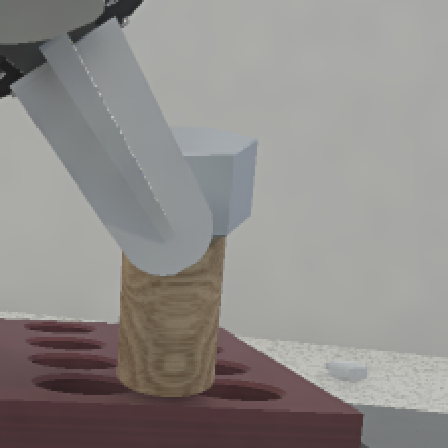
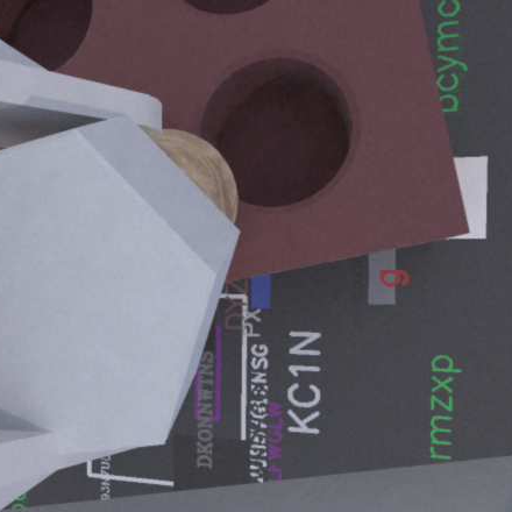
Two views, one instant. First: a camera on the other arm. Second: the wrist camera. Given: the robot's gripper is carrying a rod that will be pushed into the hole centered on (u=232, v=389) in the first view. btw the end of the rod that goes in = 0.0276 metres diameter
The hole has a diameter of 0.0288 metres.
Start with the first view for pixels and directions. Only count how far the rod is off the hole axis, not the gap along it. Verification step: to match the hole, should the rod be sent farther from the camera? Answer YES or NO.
YES
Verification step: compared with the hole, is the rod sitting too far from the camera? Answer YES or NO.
NO
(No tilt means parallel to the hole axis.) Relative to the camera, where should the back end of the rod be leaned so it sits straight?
Away from the camera
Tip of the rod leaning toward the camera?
No
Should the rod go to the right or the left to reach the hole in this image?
The right
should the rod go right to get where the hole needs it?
yes
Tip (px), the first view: [165, 375]
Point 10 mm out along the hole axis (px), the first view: [234, 356]
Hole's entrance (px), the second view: [272, 131]
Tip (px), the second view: [165, 201]
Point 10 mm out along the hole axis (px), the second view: [268, 121]
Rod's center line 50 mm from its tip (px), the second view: [84, 269]
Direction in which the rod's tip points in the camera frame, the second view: [0.31, -0.28, 0.91]
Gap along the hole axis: 5 mm
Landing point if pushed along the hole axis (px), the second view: [171, 203]
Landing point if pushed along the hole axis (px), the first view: [163, 392]
